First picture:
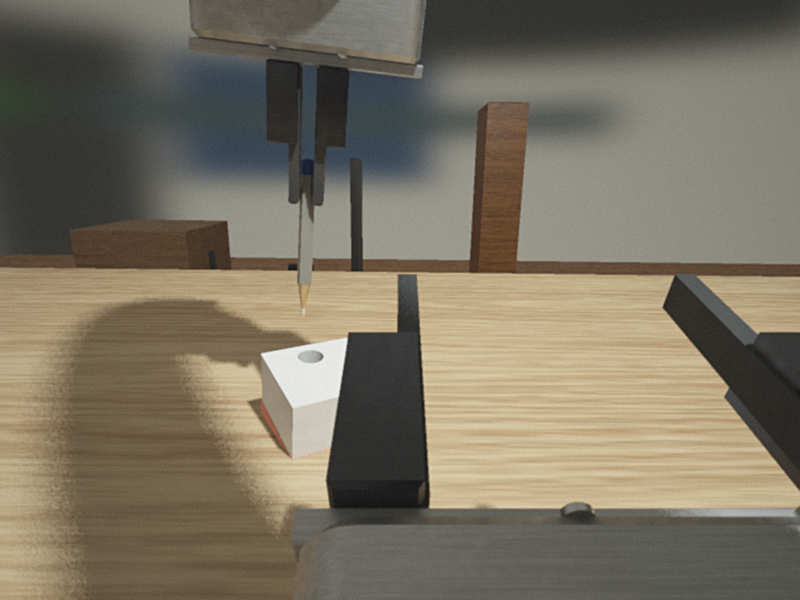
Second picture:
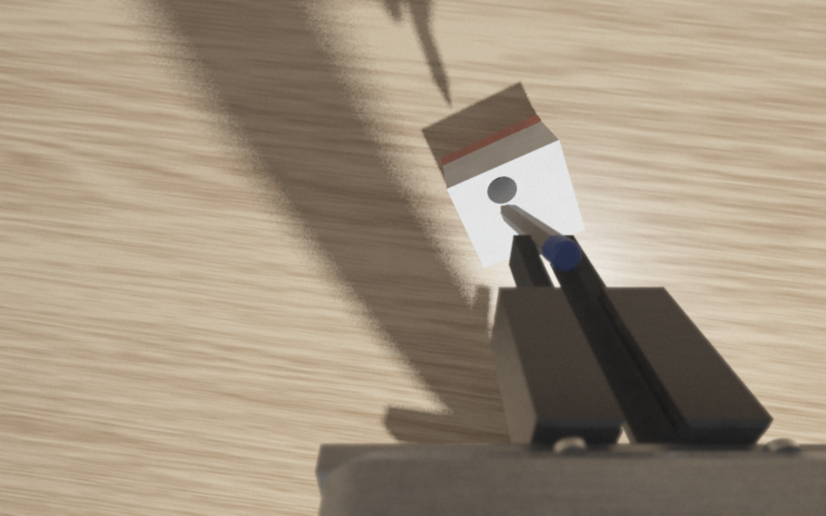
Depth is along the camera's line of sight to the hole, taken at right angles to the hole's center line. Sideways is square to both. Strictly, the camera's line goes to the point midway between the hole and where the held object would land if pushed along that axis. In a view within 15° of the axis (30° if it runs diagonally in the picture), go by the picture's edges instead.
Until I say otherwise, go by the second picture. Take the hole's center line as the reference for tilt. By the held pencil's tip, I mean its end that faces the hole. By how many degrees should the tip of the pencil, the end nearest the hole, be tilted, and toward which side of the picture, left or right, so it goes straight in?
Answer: 7° to the right
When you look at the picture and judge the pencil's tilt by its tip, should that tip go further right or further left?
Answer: The tip should go further right.
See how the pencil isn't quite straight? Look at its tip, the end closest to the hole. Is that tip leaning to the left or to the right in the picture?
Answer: Left
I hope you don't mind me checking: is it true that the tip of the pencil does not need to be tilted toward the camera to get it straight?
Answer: No
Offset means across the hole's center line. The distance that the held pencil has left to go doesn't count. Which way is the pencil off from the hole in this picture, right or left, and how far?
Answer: Left, 3.6 mm
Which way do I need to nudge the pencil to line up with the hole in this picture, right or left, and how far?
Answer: Right, 3.6 mm
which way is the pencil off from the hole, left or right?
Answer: left
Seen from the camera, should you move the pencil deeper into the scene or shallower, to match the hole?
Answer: Deeper
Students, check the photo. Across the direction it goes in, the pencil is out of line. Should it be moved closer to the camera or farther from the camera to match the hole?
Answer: Farther
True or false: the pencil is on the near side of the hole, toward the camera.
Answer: True
